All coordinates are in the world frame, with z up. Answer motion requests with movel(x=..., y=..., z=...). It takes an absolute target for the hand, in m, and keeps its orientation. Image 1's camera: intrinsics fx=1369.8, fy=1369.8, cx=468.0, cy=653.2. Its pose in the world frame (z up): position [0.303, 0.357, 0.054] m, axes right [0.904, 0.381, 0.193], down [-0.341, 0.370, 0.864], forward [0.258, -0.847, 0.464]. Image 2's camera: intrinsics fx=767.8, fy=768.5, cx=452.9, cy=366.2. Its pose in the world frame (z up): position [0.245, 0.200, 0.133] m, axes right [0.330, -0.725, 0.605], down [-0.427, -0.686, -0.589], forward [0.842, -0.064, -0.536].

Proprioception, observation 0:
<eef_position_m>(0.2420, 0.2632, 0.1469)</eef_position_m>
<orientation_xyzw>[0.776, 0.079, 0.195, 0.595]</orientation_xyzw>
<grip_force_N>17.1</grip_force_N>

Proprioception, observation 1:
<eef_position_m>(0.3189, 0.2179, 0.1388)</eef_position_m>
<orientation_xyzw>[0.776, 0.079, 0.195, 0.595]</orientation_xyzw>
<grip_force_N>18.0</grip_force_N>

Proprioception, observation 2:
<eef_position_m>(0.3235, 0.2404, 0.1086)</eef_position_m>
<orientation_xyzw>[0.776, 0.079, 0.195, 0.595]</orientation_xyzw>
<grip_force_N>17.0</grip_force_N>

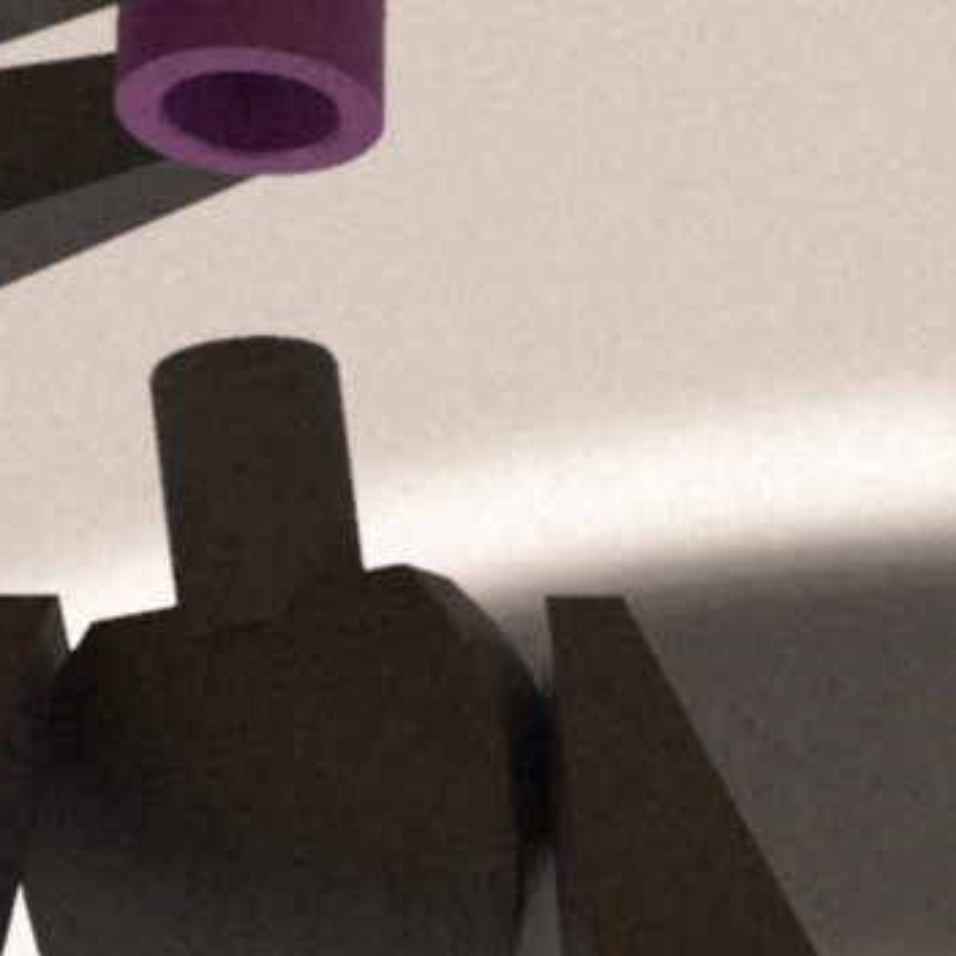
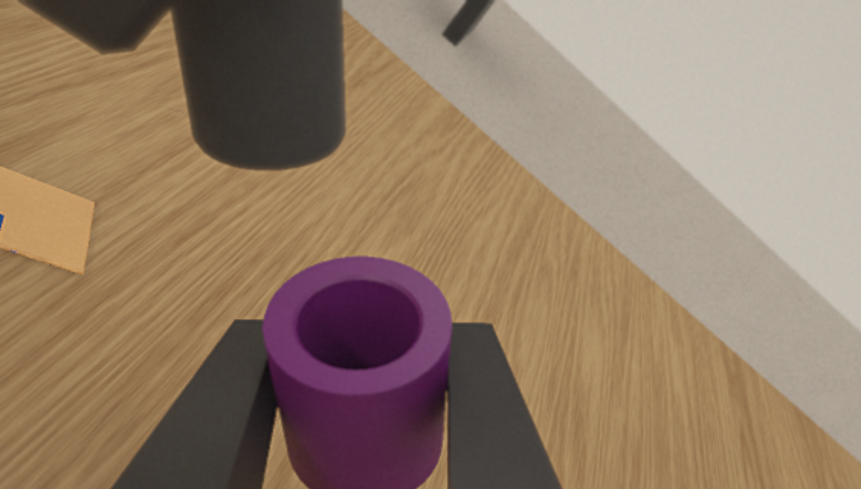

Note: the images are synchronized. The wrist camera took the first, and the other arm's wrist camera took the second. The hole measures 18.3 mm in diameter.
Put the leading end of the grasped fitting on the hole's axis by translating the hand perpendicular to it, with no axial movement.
movel(x=0.3247, y=0.2322, z=0.1136)
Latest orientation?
[0.776, 0.079, 0.195, 0.595]
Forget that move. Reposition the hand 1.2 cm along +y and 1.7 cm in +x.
movel(x=0.3405, y=0.2524, z=0.1086)
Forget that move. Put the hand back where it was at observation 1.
movel(x=0.3189, y=0.2179, z=0.1388)
